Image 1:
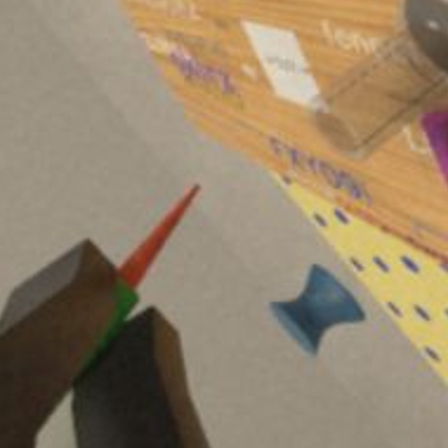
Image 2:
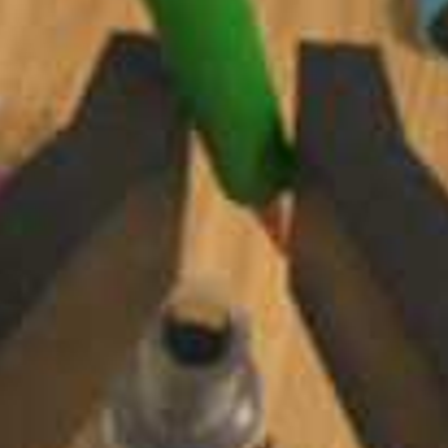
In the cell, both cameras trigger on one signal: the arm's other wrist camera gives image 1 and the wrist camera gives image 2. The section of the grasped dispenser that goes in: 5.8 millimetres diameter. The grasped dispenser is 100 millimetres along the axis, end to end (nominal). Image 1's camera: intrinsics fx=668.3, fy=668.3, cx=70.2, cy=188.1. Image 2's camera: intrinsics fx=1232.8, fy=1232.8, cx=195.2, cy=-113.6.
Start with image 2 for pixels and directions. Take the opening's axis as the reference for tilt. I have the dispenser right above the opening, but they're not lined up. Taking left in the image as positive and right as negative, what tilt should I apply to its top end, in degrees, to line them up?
-14°
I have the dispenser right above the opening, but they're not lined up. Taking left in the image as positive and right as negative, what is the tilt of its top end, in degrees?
14°
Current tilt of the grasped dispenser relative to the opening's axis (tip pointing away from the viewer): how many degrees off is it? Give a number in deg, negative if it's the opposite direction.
+5
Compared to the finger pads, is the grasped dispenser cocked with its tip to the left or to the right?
right
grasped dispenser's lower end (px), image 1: [198, 185]
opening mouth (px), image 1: [335, 131]
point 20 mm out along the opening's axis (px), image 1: [265, 186]
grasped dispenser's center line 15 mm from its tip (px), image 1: [156, 240]
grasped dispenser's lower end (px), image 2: [283, 253]
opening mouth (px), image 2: [197, 329]
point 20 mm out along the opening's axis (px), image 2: [206, 282]
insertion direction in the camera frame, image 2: [-0.07, 0.63, 0.78]
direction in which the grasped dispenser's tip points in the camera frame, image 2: [0.18, 0.60, 0.77]
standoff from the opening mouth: 31.9 mm
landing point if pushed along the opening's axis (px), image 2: [258, 332]
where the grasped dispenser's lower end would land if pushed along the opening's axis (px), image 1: [312, 95]
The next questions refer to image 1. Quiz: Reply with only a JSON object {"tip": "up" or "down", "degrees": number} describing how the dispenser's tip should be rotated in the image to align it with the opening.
{"tip": "down", "degrees": 14}
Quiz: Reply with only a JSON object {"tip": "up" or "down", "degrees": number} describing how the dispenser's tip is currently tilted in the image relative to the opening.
{"tip": "up", "degrees": 14}
